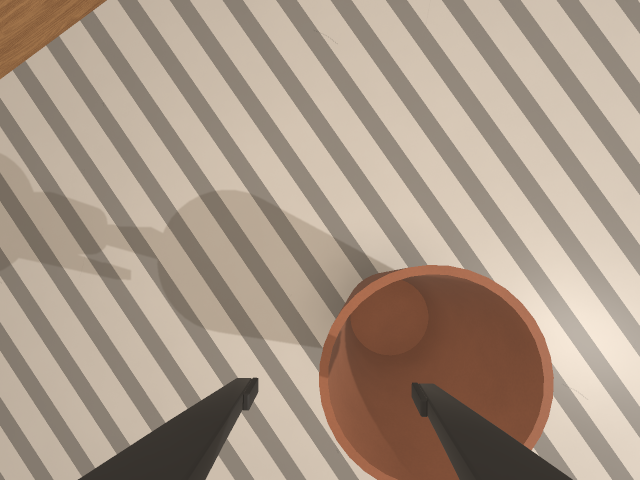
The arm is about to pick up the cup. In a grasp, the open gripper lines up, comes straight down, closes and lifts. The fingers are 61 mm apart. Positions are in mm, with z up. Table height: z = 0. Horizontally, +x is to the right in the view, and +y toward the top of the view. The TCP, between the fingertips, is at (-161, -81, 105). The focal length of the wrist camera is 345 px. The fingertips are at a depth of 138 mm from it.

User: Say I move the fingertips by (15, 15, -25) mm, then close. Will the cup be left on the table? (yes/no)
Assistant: no
